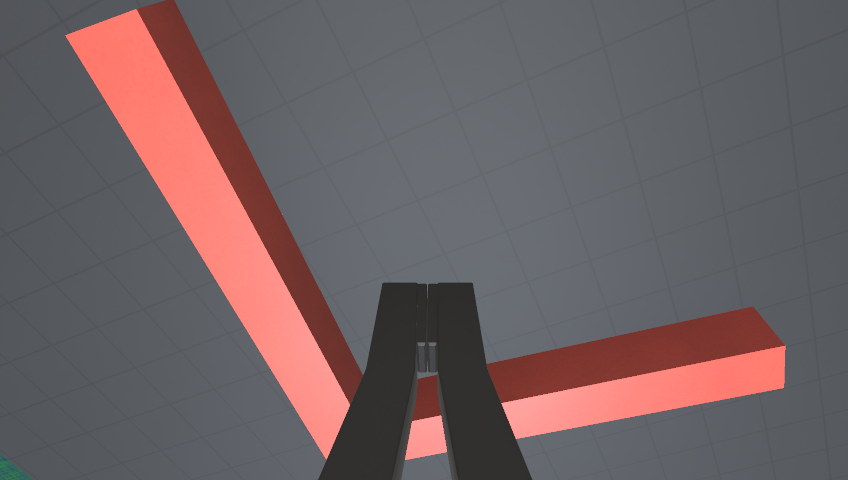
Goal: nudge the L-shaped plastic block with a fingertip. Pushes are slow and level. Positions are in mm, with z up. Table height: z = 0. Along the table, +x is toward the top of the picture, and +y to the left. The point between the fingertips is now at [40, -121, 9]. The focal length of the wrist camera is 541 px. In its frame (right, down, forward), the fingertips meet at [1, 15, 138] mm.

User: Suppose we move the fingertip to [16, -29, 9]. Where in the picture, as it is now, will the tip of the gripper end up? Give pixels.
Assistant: [100, 363]

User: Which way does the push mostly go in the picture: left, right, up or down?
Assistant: left

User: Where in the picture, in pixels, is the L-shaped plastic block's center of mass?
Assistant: [411, 333]

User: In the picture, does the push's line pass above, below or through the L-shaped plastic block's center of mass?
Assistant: Above it

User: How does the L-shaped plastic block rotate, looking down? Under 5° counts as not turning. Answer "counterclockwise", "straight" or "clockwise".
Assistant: counterclockwise

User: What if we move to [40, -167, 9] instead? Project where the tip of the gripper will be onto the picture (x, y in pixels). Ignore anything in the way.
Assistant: [609, 300]

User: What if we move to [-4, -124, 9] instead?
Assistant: [438, 416]

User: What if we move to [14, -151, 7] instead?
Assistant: [533, 366]

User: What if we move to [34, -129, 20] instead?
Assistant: [460, 344]

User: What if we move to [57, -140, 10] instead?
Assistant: [508, 240]
